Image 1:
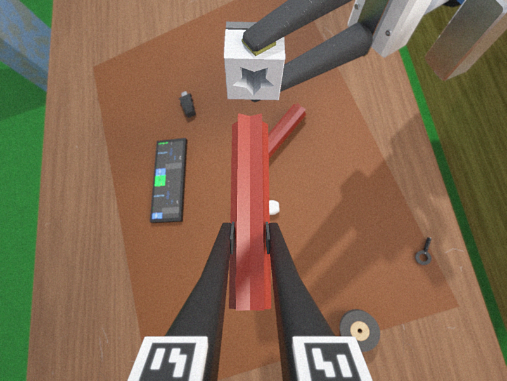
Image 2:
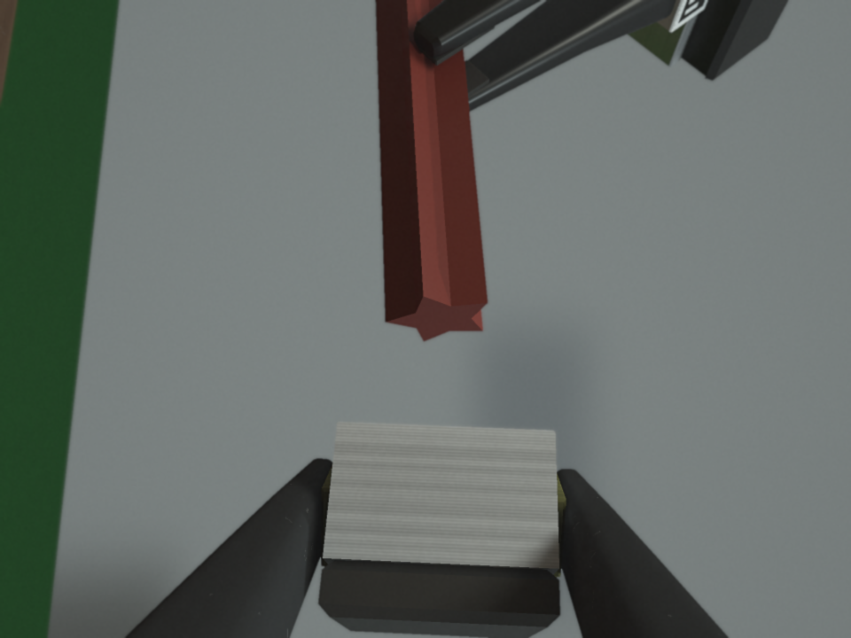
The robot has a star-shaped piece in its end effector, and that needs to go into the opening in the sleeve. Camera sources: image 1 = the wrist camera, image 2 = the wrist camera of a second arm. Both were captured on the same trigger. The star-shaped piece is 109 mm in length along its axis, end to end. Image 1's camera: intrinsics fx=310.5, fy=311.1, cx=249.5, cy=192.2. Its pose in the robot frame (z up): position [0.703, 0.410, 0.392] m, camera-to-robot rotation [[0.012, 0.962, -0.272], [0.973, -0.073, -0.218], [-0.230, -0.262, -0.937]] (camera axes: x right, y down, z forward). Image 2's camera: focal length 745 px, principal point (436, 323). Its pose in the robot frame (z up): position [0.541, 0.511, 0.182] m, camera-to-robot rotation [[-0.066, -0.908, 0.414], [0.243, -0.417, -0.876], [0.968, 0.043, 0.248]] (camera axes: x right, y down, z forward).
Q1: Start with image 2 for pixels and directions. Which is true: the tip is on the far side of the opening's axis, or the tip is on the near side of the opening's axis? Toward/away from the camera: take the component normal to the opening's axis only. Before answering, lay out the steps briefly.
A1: Image 2: tip at (440, 319), opening at (444, 454)
Image 1: tip at (250, 121), opening at (253, 80)
Let g be the gap along the axis, d the offset away from image 2's camera, and s the offset to the right in image 2
s ≈ -2.0 mm
In image 2 it looks 28.5 mm out along the axis: 0.96 g - 0.28 d = 28.5
In image 1 it looks -2.0 mm across the axis (right is positive): -1.0 d + 0.01 s = -2.0
Solving: g = 30.3 mm, d = 2.0 mm
Answer: Far side

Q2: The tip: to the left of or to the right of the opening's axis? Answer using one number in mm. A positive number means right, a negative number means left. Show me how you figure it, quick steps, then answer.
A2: Tip at (440, 319), opening at (444, 454)
Gap along the axis ≈ 30.2 mm
Pushed straight in, it lands at (434, 457)
Its miss has a component of 10.3 px left
Scale that way ≈ 5.1 px/mm
Offset = 10.3 / 5.1 = 2.0 mm
Answer: -2.0

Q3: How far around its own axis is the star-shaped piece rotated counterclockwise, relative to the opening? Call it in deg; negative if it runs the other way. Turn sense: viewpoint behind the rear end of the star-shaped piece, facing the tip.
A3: 1

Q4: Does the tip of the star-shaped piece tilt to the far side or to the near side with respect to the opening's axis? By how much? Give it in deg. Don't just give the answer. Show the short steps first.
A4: Tip at (440, 319)
50 mm back along its center line: (428, 134)
If it were straight, that would be at (449, 136)
The difference has a component of 2.0 px to the near side
At about 2.73 px/mm, that's 2.0 / 2.73 = 0.7 mm
Its rear end leans asin(0.7 / 50) = 1° that way, so its tip points to the far side
Answer: 1° to the far side
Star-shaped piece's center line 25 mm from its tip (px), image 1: (250, 159)
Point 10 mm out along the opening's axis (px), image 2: (446, 406)
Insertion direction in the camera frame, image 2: [-0.04, 0.90, -0.44]
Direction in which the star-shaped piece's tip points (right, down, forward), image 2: [0.06, 0.90, -0.42]
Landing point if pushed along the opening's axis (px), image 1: (250, 83)
